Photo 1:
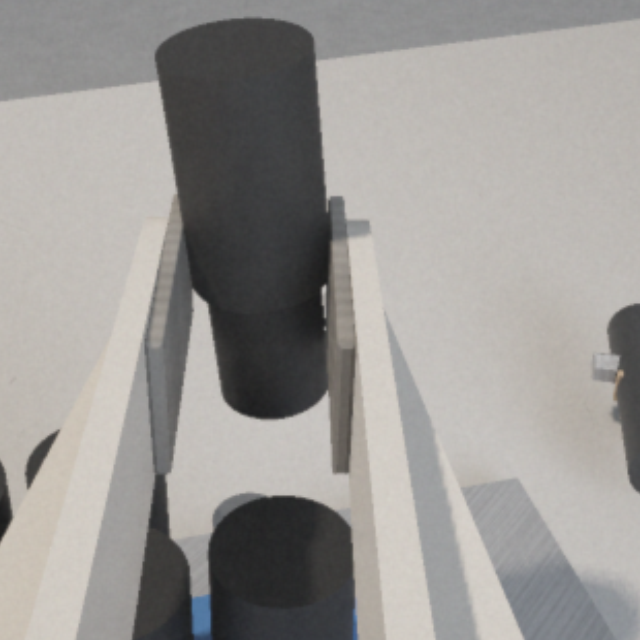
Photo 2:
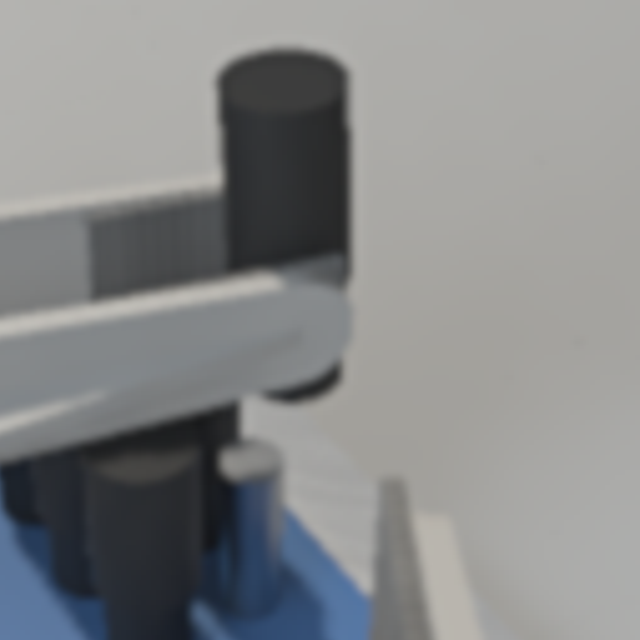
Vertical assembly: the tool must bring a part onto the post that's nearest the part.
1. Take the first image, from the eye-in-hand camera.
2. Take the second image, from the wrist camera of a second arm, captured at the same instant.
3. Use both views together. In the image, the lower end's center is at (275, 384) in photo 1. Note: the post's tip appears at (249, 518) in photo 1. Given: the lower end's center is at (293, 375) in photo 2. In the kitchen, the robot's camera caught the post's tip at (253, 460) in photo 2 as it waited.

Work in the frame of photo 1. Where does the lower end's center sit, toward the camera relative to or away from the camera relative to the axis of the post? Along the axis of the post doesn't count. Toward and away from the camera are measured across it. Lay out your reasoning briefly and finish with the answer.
Photo 1: lower end at (275, 384), post at (249, 518)
Photo 2: lower end at (293, 375), post at (253, 460)
Let g be the gap along the axis, d the offset away from photo 1's camera, and s the offset to the right in photo 1
s ≈ 3.9 mm
In photo 1 it looks 18.4 mm out along the axis: 0.7 g + 0.71 d - 0.01 s = 18.4
In photo 2 it looks 6.2 mm across the axis (right is positive): 0.94 d + 0.34 s = 6.2
Solving: g = 21.1 mm, d = 5.2 mm
Answer: Away
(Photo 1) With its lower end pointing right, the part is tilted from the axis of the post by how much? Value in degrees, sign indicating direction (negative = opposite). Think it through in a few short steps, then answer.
Lower end at (275, 384)
50 mm back along its center line: (235, 54)
If it were straight, that would be at (277, 49)
The difference has a component of 41.5 px left
At about 8.54 px/mm, that's 41.5 / 8.54 = 4.9 mm
Its rear end leans asin(4.9 / 50) = 6° that way, so its lower end points right
Answer: 6
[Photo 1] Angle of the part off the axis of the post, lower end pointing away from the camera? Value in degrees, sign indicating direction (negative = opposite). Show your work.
If it were straight, the part would be seen about 52° from end-on
It's seen about 50° from end-on
Its rear end leans 52 - 50 = 2° toward the camera, so its lower end points away from the camera
Answer: 2
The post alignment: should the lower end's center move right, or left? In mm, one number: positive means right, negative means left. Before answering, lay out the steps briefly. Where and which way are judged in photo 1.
Lower end at (275, 384), post at (249, 518)
Gap along the axis ≈ 21.0 mm
Pushed straight on, it lands at (275, 493)
Its miss has a component of 26.1 px right
Scale that way ≈ 6.68 px/mm
Offset = 26.1 / 6.68 = 3.9 mm
Answer: -3.9
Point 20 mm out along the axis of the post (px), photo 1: (247, 413)
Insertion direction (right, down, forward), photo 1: [-0.03, 0.85, 0.52]
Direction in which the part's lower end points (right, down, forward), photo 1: [0.07, 0.84, 0.54]
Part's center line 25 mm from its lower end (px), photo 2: (288, 240)
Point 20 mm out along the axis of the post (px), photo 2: (254, 371)
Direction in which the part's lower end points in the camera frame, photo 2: [0.04, 0.73, 0.69]
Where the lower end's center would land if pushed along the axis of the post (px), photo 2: (290, 469)
